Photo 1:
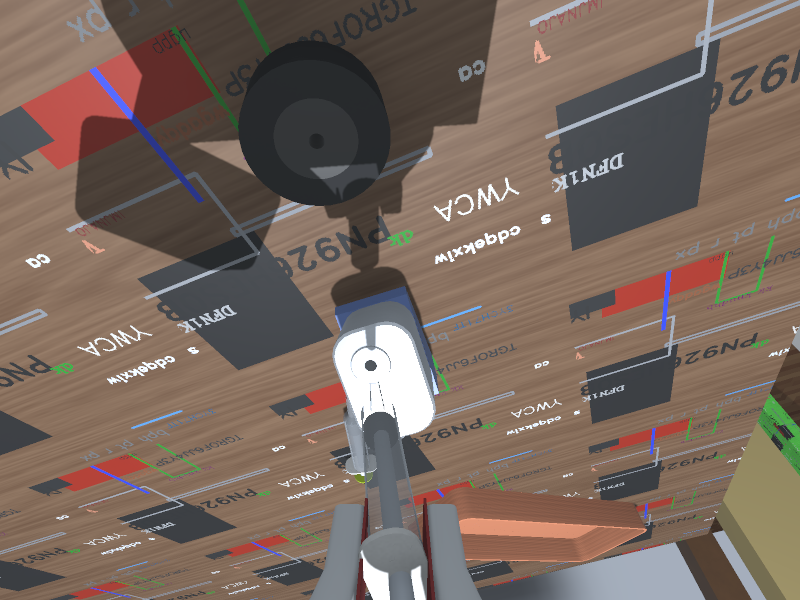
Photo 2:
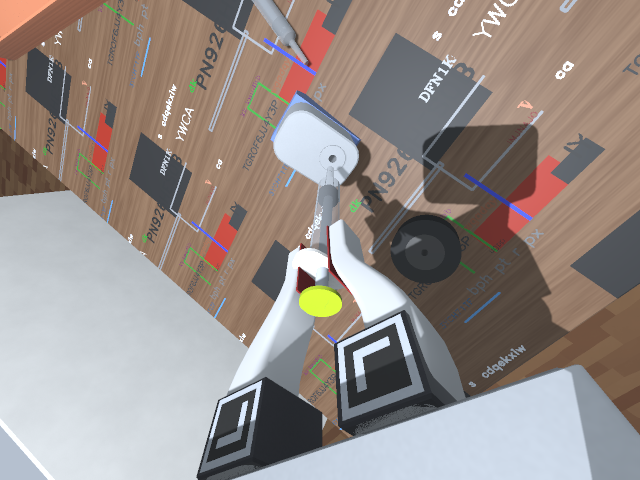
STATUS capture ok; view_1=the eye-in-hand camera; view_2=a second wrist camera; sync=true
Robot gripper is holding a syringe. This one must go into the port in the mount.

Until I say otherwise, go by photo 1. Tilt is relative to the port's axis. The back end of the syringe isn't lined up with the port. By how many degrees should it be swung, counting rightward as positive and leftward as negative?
-8°

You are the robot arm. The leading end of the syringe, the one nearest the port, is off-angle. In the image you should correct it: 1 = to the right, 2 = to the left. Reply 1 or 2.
1

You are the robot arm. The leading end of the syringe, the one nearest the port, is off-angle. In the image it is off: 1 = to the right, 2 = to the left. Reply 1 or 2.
2

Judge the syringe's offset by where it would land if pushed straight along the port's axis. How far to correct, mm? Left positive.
2.8 mm

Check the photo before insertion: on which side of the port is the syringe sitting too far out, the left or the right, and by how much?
The right, 2.8 mm
